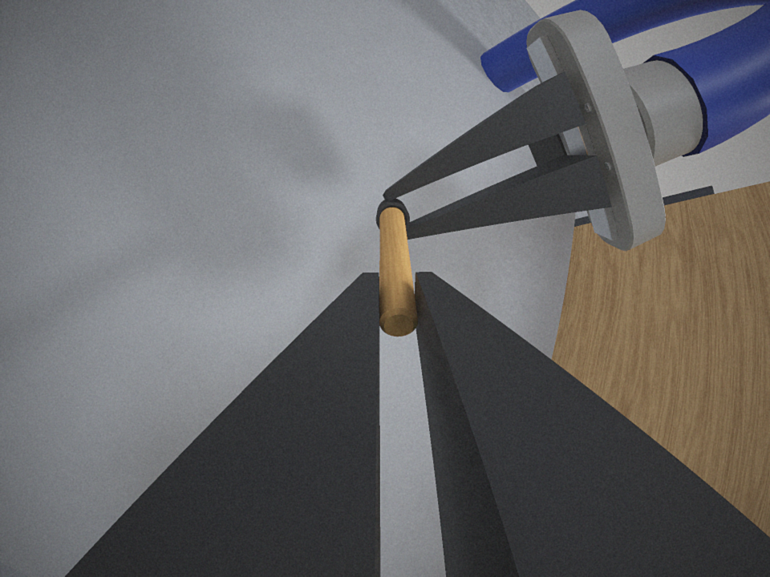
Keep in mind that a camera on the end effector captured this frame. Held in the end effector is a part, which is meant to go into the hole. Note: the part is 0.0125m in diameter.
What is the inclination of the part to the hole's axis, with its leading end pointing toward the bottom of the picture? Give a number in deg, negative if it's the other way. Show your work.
Leading end at [391, 217]
50 mm back along its center line: [395, 268]
If it were straight, that would be at [394, 234]
The difference has a component of 35.1 px toward the bottom of the picture
At about 2.5 px/mm, that's 35.1 / 2.5 = 14.0 mm
Its rear end leans asin(14.0 / 50) = 16° that way, so its leading end points toward the top of the picture
Answer: -16

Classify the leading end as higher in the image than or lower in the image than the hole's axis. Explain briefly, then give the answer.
Leading end at [391, 217], hole at [392, 219]
Gap along the axis ≈ 5.1 mm
Pushed straight in, it lands at [391, 216]
Its miss has a component of 3.2 px toward the top of the picture
Scale that way ≈ 1.86 px/mm
Offset = 3.2 / 1.86 = 1.7 mm
Answer: higher
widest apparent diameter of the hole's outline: 24 px
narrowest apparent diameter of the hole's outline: 24 px
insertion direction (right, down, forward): [0.01, -0.31, 0.95]
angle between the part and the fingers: 12°
